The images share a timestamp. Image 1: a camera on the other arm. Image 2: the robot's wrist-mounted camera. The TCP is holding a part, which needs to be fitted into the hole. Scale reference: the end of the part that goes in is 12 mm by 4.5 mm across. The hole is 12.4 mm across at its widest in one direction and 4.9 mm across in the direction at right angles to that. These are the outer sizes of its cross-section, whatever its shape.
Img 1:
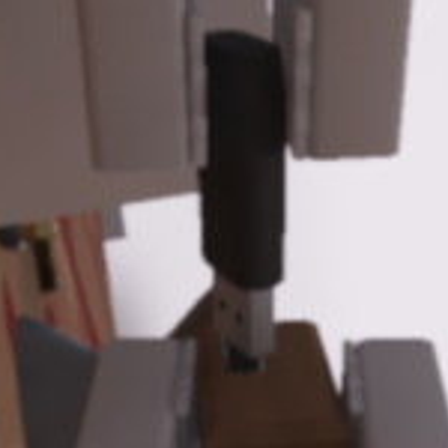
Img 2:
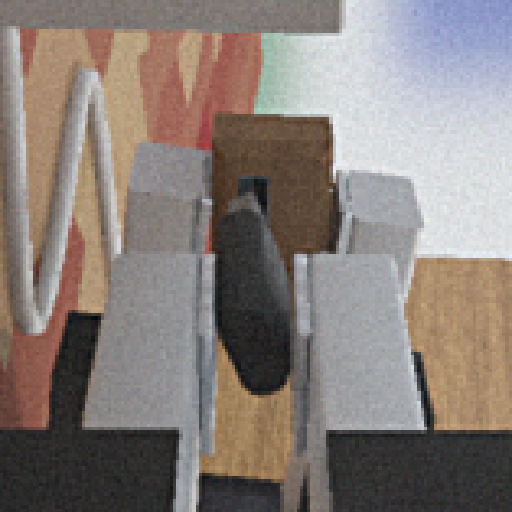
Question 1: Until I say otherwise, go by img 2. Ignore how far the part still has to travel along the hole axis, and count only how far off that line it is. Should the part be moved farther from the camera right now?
No
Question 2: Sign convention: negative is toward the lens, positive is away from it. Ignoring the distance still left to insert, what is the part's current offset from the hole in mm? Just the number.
1
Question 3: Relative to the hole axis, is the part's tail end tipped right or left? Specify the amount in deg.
0 degrees
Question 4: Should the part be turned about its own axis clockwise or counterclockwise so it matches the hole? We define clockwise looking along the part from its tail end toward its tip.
clockwise
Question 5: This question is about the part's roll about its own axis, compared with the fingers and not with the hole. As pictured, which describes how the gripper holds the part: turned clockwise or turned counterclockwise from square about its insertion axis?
It's held turned counterclockwise from square.
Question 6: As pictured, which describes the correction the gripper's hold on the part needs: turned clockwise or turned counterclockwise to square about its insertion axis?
It needs to be turned clockwise.
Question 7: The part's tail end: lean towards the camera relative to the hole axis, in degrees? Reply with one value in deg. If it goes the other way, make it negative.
1
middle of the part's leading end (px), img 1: (243, 340)
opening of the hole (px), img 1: (242, 352)
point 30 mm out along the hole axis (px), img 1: (238, 171)
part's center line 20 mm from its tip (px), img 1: (241, 220)
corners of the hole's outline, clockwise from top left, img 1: (224, 334), (253, 332), (261, 370), (230, 372)
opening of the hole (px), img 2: (252, 210)
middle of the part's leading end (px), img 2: (253, 224)
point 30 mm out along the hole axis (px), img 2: (252, 287)
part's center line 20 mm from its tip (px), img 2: (253, 274)
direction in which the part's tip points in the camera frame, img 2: [-0.02, -0.47, 0.88]
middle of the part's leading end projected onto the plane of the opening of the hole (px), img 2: (253, 217)
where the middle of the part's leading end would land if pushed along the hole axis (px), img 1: (244, 356)
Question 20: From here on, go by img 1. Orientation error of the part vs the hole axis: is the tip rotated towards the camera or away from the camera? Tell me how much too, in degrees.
1 degree towards
